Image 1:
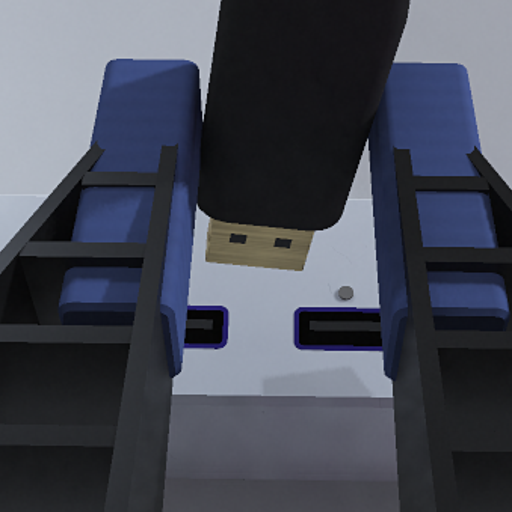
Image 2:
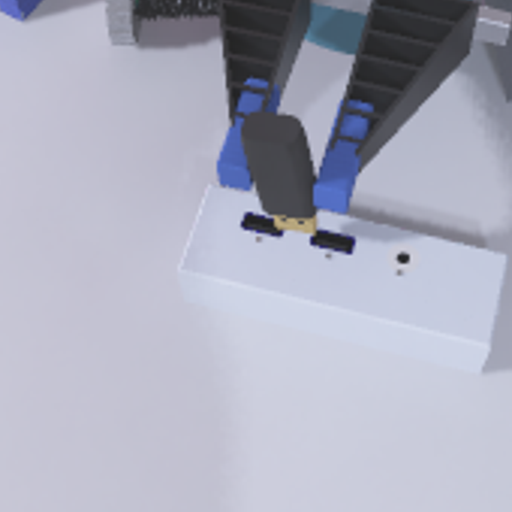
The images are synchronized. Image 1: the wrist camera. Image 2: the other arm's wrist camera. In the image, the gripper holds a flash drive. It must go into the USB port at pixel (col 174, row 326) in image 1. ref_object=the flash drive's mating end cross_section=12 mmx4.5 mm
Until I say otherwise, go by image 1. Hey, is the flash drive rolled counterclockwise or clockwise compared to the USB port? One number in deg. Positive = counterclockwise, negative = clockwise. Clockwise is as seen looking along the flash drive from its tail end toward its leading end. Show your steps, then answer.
Across its leading end, its midline runs from [205, 247] to [302, 257]
Matched to the USB port, that would run from [205, 247] to [302, 257]
So it's rolled about 0°
Final answer: 0

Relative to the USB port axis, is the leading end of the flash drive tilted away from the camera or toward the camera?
Away

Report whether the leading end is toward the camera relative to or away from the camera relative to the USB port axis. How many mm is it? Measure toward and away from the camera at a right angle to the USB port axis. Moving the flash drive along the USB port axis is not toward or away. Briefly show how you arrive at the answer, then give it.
Image 1: leading end at [254, 252], USB port at [174, 326]
Image 2: leading end at [297, 225], USB port at [332, 241]
Let g be the gap along the axis, d the offset away from image 1's camera, and s the offset to the right in image 1
s ≈ 10.7 mm
In image 1 it looks 7.3 mm out along the axis: 0.53 g + 0.85 d - 0.07 s = 7.3
In image 2 it looks 4.2 mm out along the axis: 0.47 g - 0.88 d + 0.07 s = 4.2
Solving: g = 11.6 mm, d = 2.3 mm
Final answer: Away, 2.3 mm

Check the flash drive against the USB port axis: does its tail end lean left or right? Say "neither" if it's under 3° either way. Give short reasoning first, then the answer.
Leading end at [254, 252]
30 mm back along its center line: [294, 84]
If it were straight, that would be at [251, 78]
The difference has a component of 42.6 px right
At about 9.9 px/mm, that's 42.6 / 9.9 = 4.3 mm
Its tail end leans asin(4.3 / 30) = 8° that way, so its leading end points left
Final answer: Right
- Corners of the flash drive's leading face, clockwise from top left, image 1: [206, 232], [302, 242], [302, 272], [204, 263]
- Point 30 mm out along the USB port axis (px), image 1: [154, 177]
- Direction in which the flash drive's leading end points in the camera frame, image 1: [-0.15, 0.67, 0.72]
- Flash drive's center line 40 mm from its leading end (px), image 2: [275, 146]
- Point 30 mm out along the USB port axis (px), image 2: [335, 191]
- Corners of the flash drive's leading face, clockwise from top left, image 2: [280, 215], [318, 221], [314, 234], [276, 228]
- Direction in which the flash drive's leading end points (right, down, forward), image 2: [0.12, 0.46, 0.88]
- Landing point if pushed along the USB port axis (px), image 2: [297, 243]
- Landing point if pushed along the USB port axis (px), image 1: [255, 304]
